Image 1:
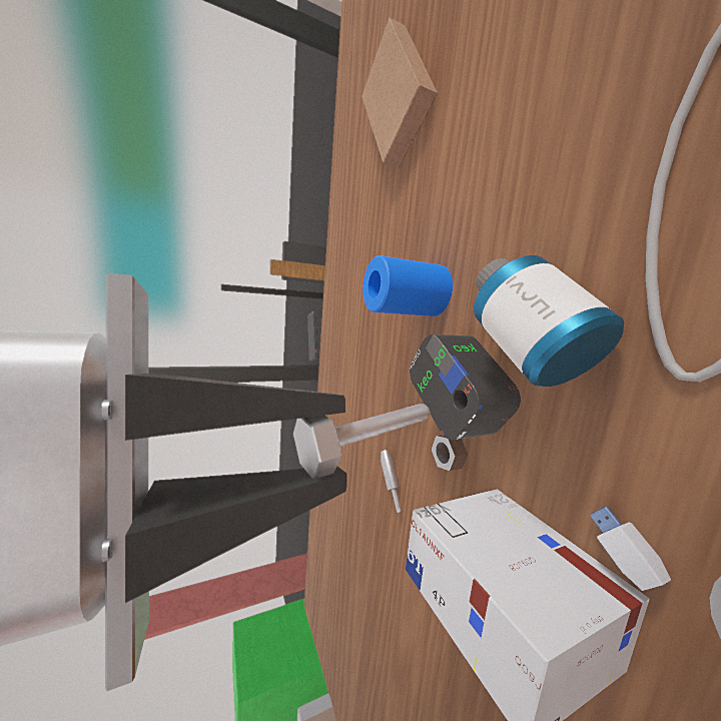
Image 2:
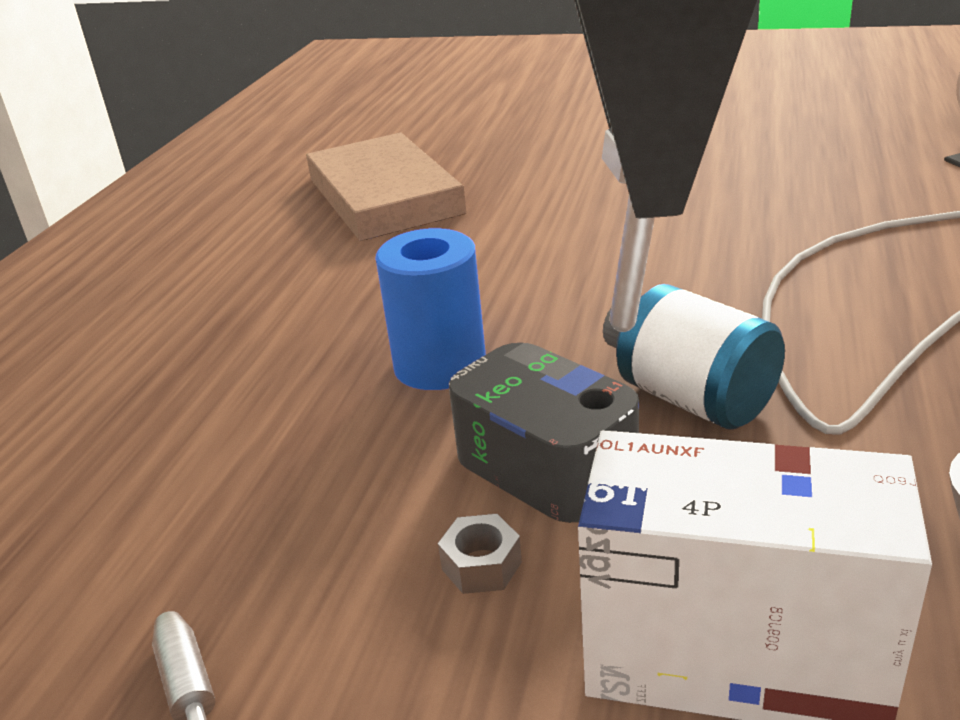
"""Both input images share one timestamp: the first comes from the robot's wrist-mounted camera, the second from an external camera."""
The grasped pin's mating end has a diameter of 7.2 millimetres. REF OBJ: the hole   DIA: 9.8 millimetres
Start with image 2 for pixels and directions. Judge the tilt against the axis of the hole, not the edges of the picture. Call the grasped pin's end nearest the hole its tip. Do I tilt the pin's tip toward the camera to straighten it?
Yes.
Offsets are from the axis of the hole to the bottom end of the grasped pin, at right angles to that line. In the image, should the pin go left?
Yes
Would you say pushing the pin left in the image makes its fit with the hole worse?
No
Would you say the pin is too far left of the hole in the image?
No
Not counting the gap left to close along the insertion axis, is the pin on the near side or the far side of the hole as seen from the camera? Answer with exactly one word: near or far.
near
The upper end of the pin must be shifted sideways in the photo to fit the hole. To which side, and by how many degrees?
Left, 7.8°
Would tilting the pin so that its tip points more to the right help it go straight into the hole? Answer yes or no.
yes
